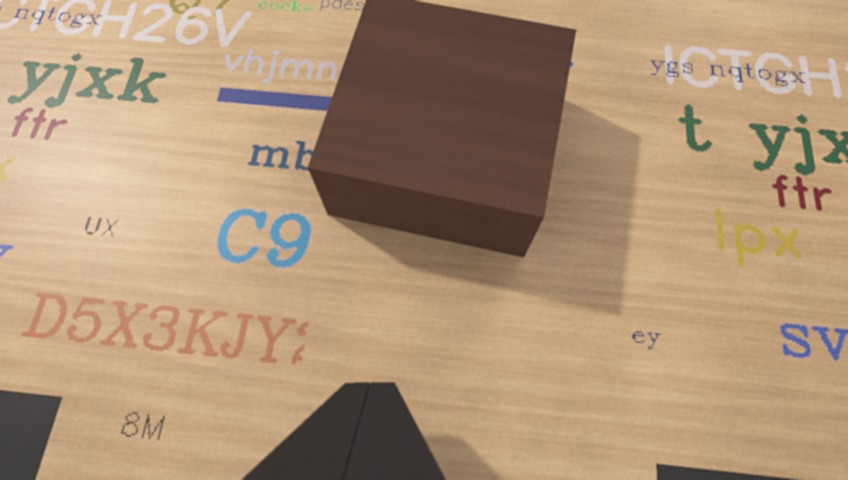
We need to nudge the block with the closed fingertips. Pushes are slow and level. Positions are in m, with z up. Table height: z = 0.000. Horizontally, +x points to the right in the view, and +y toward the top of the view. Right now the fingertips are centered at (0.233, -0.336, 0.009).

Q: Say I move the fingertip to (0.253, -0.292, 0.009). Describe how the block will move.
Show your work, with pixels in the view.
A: The push goes from (372, 421) to (472, 199).
In the view, it goes mostly up.
The center of mass is at (446, 126). Projected to the push's height, it's at (446, 131).
The push's line passes right of the center of mass.
Pushing up, right of the center of mass, turns it counterclockwise.
Answer: It slides, and turns counterclockwise by about 15° (seen from above).
